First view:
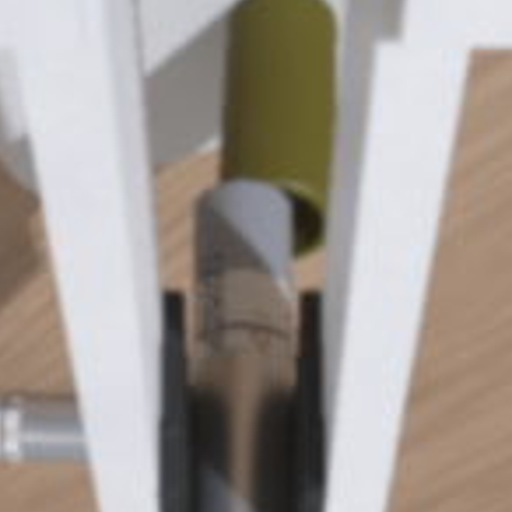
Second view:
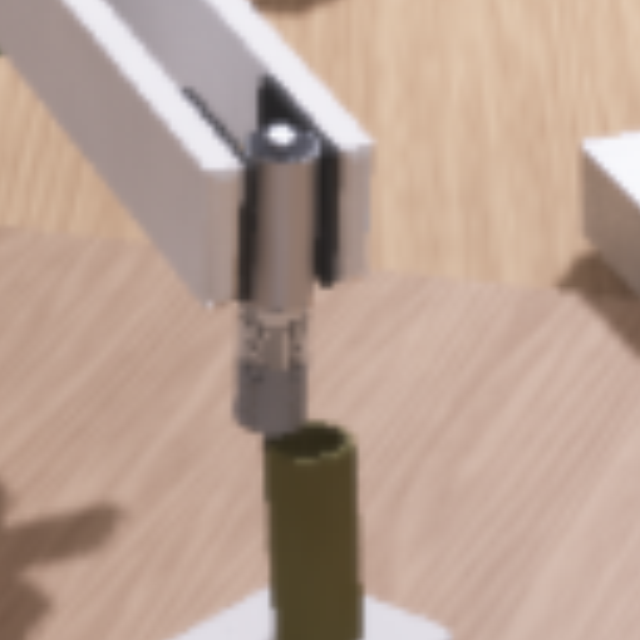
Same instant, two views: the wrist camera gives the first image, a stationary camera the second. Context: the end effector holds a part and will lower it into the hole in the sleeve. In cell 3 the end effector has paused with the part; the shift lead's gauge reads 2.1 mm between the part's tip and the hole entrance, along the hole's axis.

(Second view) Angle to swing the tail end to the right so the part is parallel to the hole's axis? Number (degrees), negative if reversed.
-5

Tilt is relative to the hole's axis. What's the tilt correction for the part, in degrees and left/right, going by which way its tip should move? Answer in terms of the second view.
5° right

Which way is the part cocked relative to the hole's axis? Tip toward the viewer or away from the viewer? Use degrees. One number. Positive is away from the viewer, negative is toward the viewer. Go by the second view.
6

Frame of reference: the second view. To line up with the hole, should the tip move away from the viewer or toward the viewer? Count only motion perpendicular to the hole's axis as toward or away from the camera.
Toward

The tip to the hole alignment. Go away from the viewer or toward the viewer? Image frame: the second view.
Toward

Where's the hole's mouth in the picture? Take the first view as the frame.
(275, 225)

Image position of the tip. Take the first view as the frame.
(242, 206)

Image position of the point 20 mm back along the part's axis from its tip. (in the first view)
(242, 370)

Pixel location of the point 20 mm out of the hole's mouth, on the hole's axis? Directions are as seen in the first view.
(270, 370)

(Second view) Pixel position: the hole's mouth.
(308, 440)

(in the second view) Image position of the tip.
(270, 418)

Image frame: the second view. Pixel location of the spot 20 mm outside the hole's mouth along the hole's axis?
(301, 311)

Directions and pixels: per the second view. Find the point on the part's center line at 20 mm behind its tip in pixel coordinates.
(274, 296)

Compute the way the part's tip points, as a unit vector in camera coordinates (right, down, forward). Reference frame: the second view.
[-0.08, 0.78, 0.62]

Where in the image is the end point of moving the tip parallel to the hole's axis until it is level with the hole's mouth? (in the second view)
(270, 431)

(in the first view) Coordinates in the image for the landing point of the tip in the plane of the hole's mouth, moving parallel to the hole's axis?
(242, 191)

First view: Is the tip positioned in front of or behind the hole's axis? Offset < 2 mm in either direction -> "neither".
In front

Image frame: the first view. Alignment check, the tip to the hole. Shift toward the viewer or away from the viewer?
Away
